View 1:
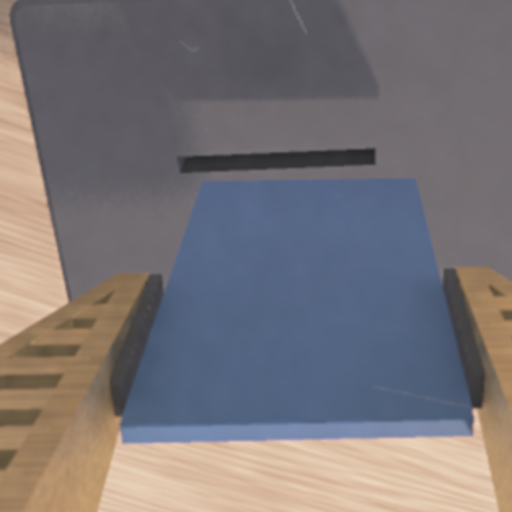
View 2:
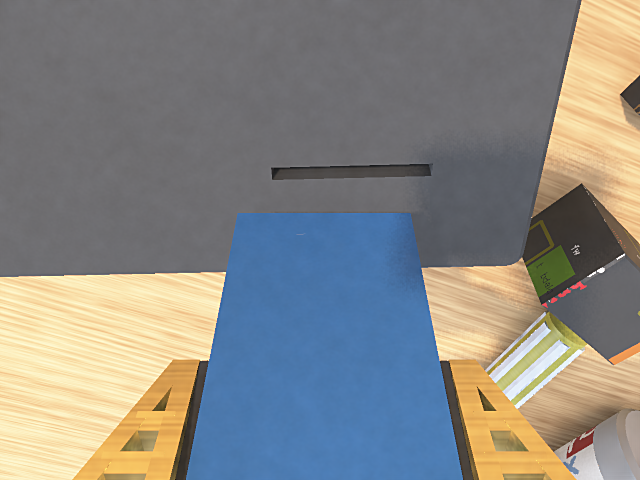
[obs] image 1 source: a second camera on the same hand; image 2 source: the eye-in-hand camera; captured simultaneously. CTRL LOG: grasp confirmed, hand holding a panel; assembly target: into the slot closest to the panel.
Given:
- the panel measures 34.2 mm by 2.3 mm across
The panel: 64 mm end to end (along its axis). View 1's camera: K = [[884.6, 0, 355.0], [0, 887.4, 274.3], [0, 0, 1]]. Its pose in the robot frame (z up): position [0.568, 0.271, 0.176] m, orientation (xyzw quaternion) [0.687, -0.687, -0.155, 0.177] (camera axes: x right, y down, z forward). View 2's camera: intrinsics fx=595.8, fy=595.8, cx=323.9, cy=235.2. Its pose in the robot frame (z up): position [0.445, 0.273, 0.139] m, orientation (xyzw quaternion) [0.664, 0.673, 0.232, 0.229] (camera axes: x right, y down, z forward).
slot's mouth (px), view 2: (351, 171)
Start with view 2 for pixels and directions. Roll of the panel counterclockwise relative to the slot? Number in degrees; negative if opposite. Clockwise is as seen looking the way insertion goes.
-1.7
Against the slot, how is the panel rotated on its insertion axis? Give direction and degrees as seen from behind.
Clockwise 1.7°
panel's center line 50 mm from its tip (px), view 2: (324, 438)
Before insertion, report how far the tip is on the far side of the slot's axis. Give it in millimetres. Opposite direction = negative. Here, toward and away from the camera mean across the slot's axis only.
0.8
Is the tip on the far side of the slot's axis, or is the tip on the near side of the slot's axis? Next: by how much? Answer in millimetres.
far side, 0.8 mm
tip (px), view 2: (324, 217)
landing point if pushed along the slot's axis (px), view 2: (324, 176)
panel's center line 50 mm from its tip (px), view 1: (301, 353)
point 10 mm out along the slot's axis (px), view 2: (353, 197)
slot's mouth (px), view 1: (276, 160)
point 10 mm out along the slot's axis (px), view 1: (273, 181)
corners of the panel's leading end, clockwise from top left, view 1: (202, 180), (415, 177), (415, 191), (203, 194)
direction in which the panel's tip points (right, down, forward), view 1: [-0.03, -0.46, 0.89]
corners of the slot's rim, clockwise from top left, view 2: (271, 167), (432, 163), (431, 176), (272, 180)
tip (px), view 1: (309, 185)
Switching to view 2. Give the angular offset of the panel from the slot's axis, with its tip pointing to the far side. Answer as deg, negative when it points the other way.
0.2
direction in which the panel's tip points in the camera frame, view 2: [0.00, -0.61, 0.79]
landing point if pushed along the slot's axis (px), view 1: (310, 154)
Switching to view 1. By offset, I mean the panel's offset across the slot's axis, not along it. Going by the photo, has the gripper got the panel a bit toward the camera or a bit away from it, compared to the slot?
A bit toward the camera, 1.8 mm.
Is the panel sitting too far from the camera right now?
No
